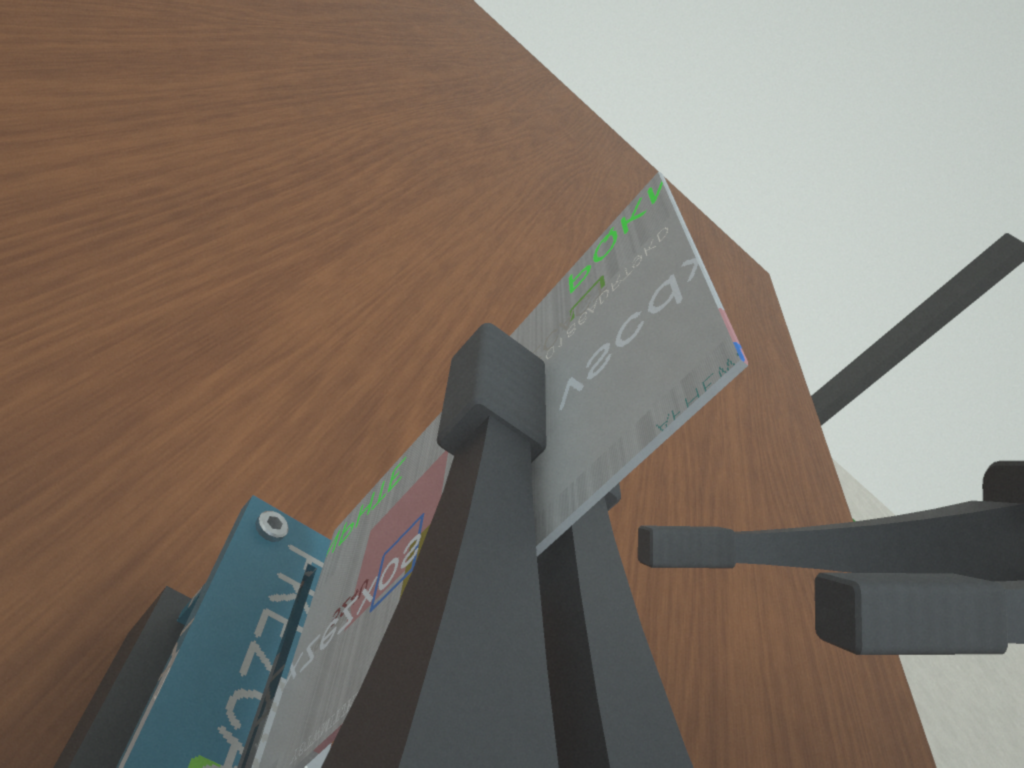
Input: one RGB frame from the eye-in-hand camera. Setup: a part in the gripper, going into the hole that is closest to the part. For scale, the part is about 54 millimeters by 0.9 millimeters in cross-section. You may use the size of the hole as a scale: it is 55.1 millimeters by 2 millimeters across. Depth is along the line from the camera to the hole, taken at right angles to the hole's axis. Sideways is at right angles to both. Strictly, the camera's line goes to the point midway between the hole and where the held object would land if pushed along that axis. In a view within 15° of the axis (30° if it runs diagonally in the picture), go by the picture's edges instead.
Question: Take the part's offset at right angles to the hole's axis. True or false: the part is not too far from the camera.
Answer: False
